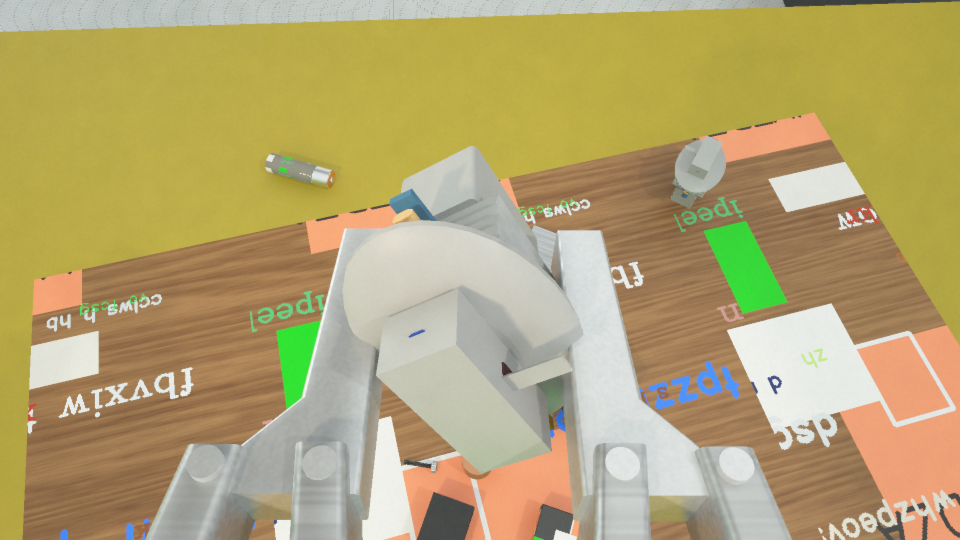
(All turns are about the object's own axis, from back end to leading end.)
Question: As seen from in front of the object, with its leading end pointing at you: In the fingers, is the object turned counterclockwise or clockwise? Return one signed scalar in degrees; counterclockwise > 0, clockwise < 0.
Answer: -30
